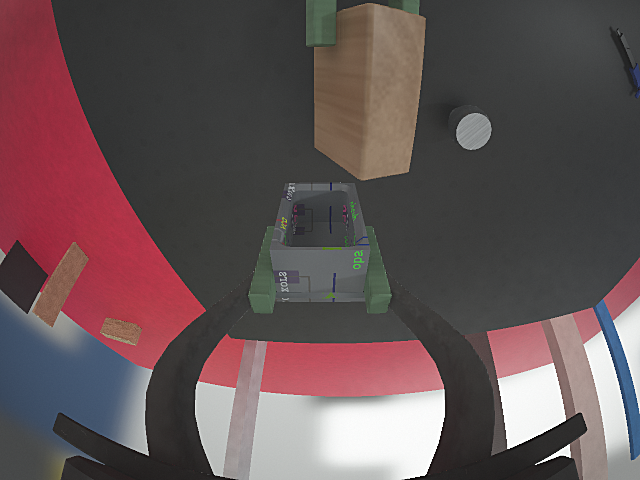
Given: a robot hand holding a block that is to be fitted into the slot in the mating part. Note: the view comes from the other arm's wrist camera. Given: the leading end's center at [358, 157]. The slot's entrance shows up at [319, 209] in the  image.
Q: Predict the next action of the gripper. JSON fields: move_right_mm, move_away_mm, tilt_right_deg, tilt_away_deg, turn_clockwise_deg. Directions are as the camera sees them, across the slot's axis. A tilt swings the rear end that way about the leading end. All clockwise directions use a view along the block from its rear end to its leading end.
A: {"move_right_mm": -12.6, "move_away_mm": -8.2, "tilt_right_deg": 0, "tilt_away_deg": 0, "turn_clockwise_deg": 25}

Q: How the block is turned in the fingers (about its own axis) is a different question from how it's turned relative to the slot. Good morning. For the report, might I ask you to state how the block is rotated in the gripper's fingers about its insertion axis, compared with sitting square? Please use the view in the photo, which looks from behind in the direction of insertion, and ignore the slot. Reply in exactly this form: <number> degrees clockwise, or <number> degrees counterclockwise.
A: 8 degrees counterclockwise

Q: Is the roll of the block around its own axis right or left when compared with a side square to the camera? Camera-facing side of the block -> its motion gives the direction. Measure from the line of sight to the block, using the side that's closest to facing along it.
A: Right
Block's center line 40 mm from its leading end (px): [364, 41]
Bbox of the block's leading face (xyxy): [314, 142, 408, 181]
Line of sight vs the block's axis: 69°
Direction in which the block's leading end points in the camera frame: [0.00, 0.78, 0.63]
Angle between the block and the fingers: 0°

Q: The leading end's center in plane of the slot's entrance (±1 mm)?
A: No
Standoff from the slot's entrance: 17.1 mm
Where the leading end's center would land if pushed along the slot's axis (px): [354, 199]
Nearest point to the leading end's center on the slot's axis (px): [319, 165]
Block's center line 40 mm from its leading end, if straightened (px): [364, 41]
